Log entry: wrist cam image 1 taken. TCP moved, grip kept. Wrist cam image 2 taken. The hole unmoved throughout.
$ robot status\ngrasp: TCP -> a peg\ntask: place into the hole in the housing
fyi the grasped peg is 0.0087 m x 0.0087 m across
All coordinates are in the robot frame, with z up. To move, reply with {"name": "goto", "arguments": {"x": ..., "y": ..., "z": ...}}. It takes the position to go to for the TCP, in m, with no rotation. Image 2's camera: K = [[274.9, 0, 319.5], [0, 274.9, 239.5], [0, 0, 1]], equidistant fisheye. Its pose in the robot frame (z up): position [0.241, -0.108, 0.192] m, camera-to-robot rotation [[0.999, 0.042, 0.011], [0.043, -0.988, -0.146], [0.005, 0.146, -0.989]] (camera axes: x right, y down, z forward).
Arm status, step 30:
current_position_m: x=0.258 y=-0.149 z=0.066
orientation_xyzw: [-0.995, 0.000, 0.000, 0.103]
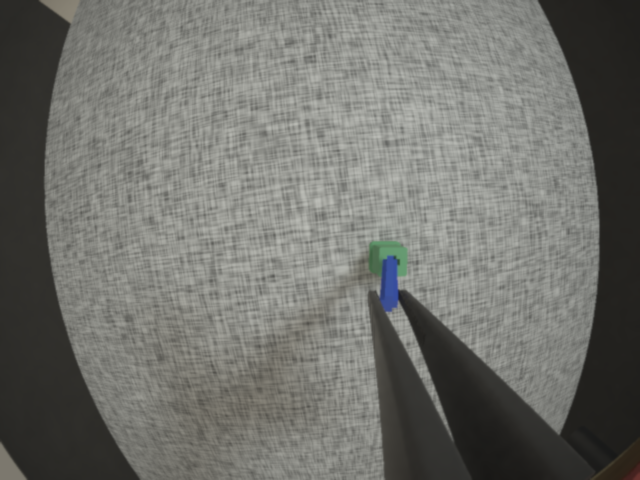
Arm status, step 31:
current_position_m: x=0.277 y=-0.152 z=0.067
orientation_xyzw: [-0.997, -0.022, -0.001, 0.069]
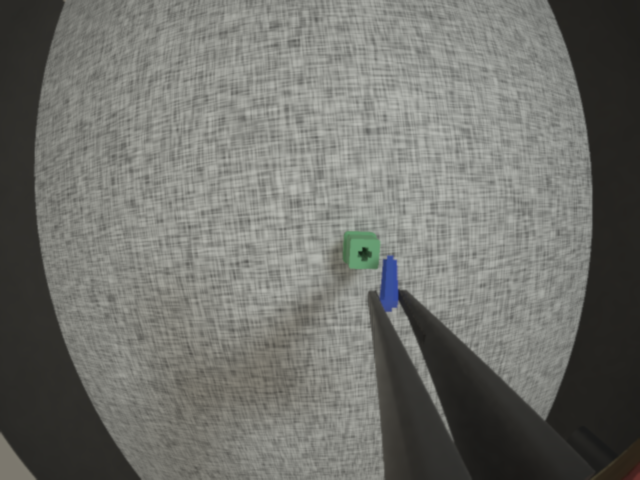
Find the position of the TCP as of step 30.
x=0.258 y=-0.149 z=0.066

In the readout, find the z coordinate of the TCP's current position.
0.067 m
